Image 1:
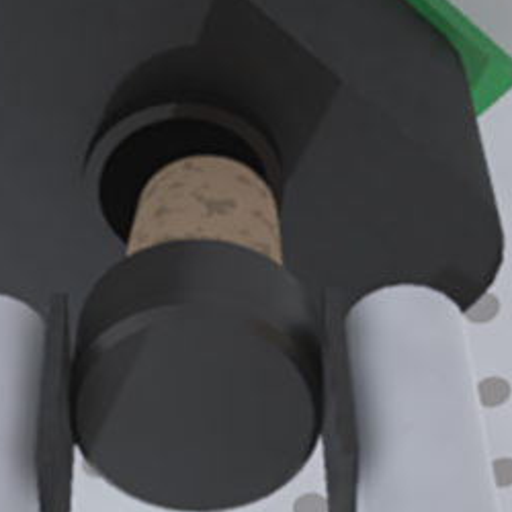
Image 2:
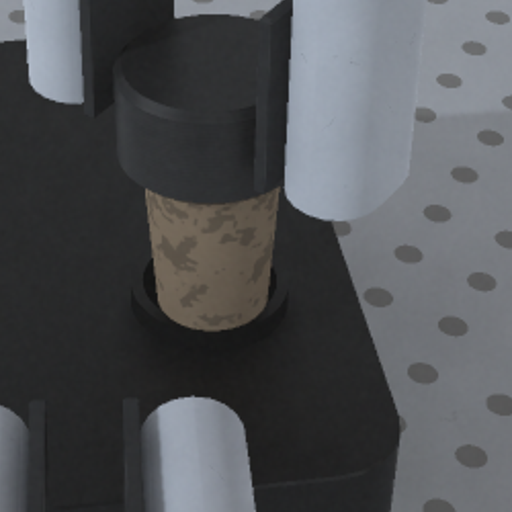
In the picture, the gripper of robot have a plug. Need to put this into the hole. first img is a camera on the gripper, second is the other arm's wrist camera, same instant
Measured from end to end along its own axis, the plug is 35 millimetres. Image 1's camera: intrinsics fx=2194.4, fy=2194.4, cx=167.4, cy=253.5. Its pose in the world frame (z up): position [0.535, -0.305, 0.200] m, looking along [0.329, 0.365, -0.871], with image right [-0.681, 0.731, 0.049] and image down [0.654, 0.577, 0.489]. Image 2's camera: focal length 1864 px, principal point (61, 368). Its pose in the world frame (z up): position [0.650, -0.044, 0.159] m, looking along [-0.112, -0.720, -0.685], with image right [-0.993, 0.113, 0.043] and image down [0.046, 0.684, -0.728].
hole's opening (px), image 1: (183, 191)
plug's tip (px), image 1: (207, 216)
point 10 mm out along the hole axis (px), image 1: (183, 244)
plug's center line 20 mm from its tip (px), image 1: (200, 323)
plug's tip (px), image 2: (212, 295)
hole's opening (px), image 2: (209, 279)
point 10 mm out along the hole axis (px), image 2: (211, 220)
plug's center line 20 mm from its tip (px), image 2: (212, 168)
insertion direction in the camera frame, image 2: [0.03, 0.72, 0.69]
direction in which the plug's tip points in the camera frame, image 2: [0.06, 0.75, 0.66]
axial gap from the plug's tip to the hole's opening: 0.5 mm
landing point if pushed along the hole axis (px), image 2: (212, 297)
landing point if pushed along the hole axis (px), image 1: (207, 214)

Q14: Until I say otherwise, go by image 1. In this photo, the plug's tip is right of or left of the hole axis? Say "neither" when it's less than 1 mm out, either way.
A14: right

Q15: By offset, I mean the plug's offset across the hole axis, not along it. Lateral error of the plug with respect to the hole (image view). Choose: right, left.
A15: Right

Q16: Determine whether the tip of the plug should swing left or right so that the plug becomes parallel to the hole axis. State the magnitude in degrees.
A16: 2 degrees left

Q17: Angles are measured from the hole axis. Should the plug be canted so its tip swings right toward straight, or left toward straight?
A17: Left

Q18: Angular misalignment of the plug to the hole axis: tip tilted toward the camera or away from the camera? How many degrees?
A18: 1 degree away

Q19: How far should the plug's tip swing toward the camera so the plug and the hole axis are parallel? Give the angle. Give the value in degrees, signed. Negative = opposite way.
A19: 1

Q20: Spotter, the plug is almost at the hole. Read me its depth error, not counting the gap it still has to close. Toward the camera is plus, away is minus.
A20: -2.7 mm

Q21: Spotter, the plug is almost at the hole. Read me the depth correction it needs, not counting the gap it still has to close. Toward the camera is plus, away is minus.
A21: +2.7 mm
